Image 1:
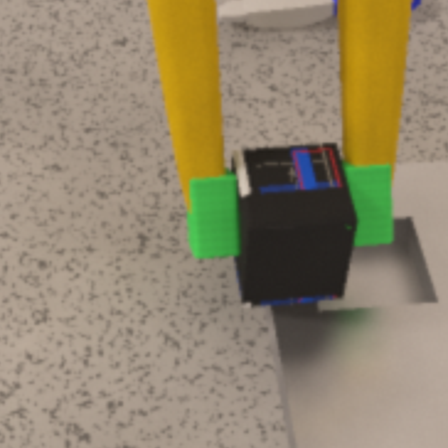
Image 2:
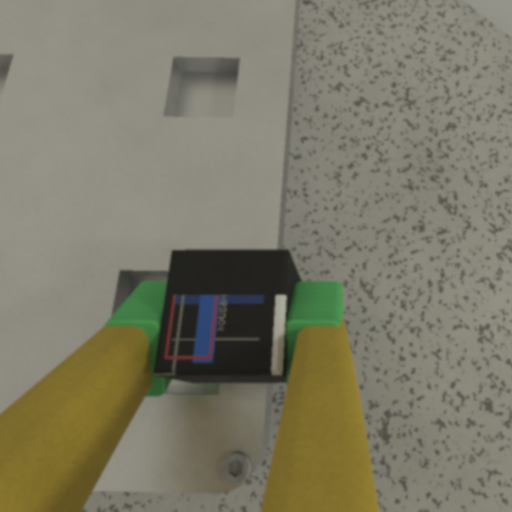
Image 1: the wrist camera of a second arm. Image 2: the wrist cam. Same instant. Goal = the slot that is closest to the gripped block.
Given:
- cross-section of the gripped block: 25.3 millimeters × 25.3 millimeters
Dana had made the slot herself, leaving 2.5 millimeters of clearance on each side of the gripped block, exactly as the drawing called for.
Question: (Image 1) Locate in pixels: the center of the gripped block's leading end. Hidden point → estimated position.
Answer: (284, 266)

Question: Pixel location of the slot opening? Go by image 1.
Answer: (367, 262)

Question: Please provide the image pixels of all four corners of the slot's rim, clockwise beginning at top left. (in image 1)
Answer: (299, 224), (411, 216), (438, 302), (319, 311)

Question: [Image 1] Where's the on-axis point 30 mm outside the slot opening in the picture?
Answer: (382, 174)

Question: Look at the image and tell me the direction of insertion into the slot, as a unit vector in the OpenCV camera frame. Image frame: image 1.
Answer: [-0.02, 0.63, 0.78]

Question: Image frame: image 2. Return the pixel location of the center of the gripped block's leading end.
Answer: (250, 330)

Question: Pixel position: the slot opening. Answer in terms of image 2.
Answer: (167, 329)

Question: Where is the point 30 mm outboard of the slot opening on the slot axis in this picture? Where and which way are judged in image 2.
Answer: (119, 317)

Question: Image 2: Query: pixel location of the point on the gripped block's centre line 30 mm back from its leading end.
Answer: (224, 309)

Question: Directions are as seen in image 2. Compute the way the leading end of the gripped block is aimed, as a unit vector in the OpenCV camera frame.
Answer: [0.00, 0.43, 0.90]

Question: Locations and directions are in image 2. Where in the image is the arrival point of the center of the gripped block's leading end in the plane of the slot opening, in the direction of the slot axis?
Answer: (250, 330)

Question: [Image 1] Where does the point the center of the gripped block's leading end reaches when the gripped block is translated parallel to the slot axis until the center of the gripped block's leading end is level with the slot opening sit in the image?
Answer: (284, 268)

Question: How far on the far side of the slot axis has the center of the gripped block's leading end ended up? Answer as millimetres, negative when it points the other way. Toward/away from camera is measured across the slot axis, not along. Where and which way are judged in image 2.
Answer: -21

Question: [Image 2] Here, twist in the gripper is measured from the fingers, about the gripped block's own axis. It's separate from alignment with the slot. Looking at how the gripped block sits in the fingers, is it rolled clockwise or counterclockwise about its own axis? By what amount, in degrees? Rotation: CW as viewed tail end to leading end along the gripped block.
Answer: Counterclockwise, 0.2°

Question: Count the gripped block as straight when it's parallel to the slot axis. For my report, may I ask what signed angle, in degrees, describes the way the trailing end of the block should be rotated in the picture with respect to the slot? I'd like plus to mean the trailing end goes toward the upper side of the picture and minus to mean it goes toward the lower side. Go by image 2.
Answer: -3.1°

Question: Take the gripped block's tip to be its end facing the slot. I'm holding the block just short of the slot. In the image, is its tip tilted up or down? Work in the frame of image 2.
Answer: Down

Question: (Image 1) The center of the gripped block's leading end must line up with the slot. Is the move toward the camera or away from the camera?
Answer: Away

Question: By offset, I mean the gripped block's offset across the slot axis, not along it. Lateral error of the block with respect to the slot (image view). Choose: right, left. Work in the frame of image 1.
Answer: Left

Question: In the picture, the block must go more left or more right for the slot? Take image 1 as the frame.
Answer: More right
